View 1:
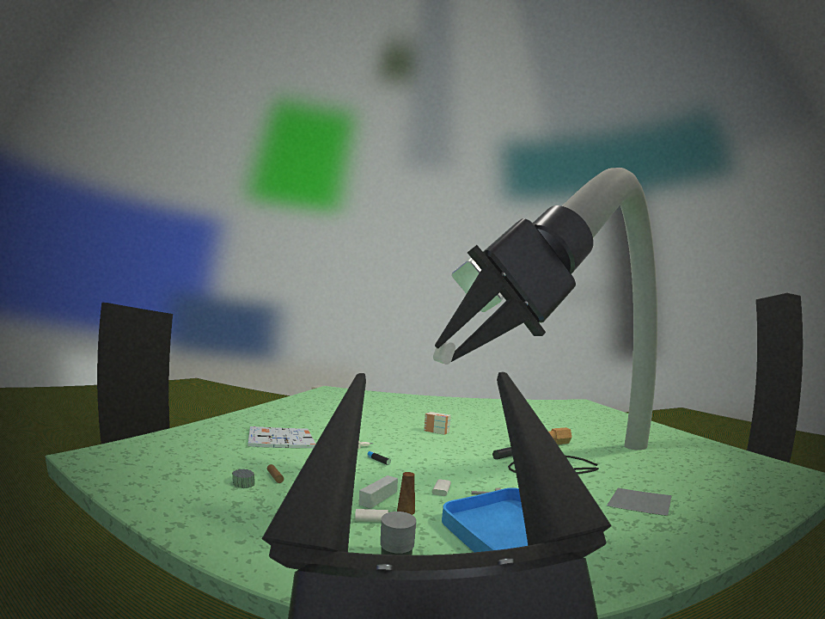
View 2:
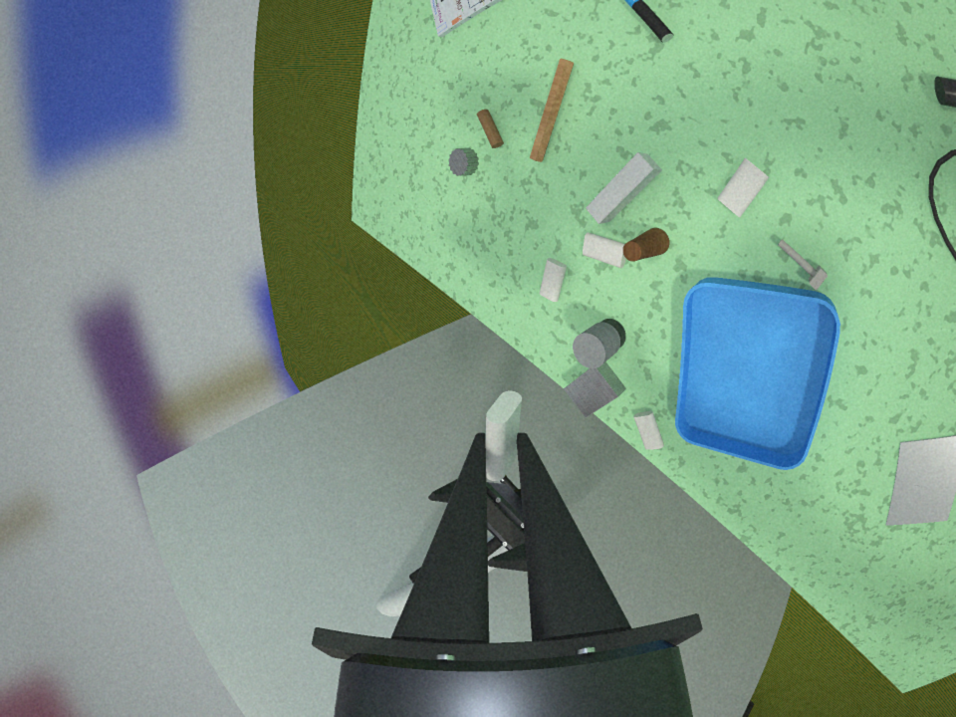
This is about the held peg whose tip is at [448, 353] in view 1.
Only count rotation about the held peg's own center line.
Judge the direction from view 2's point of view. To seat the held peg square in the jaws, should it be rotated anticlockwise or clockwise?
anticlockwise
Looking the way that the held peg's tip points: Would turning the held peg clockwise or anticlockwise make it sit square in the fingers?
anticlockwise
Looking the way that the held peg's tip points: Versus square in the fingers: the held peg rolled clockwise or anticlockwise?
clockwise
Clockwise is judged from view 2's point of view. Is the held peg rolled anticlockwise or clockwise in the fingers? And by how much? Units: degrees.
29 deg clockwise
